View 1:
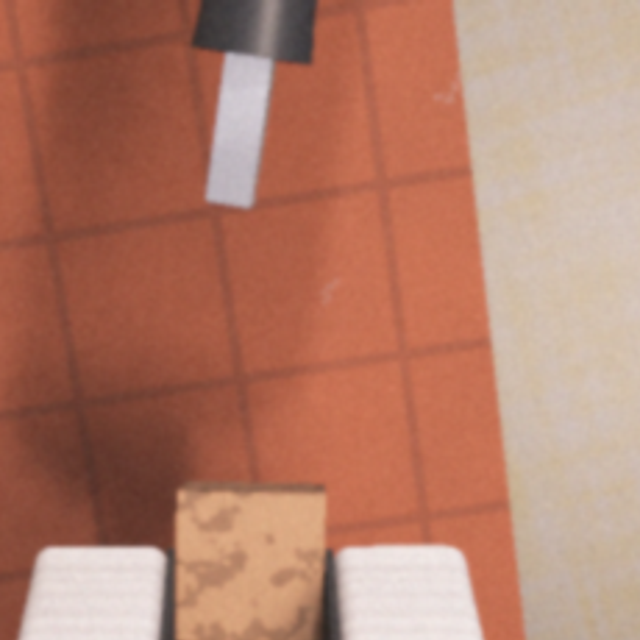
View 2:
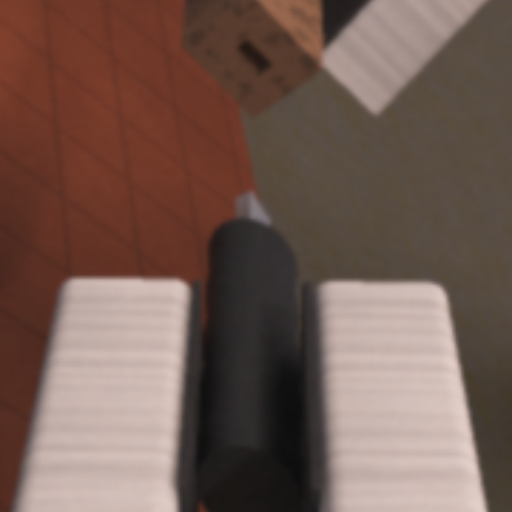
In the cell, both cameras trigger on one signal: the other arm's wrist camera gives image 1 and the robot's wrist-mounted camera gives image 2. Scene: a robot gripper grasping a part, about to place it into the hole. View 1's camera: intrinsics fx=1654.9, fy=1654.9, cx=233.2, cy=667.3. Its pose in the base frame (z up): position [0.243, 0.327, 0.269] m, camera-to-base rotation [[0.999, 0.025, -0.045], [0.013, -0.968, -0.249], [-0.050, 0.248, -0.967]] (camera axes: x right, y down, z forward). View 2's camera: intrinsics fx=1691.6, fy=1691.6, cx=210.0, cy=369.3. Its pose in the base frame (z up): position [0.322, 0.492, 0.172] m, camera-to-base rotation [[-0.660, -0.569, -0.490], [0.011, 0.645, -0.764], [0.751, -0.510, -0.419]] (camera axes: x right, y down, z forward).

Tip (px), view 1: [230, 203]
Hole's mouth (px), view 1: [253, 487]
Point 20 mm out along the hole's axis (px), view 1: [257, 279]
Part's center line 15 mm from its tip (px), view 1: [253, 40]
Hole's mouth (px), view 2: [252, 58]
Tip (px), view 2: [253, 208]
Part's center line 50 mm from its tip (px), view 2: [249, 452]
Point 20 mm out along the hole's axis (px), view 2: [250, 148]
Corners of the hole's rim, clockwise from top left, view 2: [231, 50], [247, 38], [273, 65], [257, 76]
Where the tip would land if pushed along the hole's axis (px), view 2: [255, 81]
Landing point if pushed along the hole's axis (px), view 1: [226, 485]
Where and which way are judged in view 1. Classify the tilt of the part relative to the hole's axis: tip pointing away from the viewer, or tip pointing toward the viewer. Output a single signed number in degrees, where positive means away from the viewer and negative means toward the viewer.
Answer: 7
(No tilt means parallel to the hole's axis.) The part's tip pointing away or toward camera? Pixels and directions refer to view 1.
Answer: away
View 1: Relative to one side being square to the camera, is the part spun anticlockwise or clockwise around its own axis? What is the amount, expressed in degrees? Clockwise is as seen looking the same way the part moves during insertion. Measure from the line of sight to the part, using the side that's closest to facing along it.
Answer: Hard to tell from this view: probably between 22° clockwise and 7° anticlockwise. I'd look again from closer, or from another side.
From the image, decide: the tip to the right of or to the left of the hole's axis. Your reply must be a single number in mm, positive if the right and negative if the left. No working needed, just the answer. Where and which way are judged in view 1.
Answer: -2.7
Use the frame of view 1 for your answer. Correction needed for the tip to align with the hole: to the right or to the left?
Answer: Right
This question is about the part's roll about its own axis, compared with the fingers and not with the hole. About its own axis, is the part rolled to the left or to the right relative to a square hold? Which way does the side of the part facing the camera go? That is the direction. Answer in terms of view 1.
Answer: Right
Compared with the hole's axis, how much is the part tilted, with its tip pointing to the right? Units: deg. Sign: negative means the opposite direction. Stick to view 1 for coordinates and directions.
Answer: -8
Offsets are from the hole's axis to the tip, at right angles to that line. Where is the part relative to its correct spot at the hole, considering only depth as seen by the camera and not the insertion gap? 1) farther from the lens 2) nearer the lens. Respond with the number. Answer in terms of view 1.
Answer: 1
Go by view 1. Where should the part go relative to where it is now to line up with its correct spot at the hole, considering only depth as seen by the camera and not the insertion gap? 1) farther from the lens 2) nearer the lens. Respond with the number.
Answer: 2
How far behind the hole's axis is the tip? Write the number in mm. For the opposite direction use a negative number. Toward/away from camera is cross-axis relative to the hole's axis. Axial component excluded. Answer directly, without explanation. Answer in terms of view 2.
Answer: 3.4
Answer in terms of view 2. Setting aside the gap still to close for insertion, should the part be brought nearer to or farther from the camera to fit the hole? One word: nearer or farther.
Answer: nearer
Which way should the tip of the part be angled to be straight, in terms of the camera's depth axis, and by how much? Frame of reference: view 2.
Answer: Toward the camera, 11°
